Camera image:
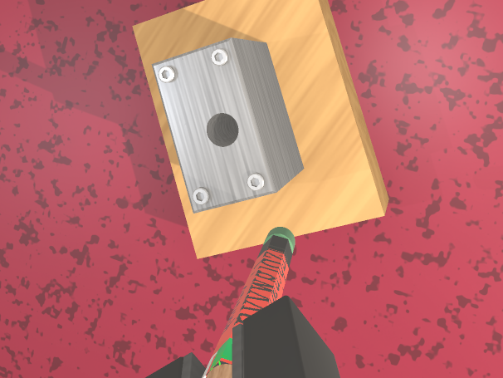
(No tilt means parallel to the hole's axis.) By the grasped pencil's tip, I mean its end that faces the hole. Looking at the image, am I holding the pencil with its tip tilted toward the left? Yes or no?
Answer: Yes
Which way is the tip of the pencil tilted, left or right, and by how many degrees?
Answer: Left, 8 degrees
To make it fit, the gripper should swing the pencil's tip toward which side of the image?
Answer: Right
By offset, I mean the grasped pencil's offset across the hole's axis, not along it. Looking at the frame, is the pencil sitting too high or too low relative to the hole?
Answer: Too low
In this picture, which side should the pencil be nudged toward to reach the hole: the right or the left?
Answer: It should be nudged toward the left.
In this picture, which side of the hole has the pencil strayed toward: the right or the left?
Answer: It has strayed toward the right.
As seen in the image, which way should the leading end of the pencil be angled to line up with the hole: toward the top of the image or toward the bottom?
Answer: top
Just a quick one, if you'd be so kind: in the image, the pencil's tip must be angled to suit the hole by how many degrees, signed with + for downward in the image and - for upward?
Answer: -2°
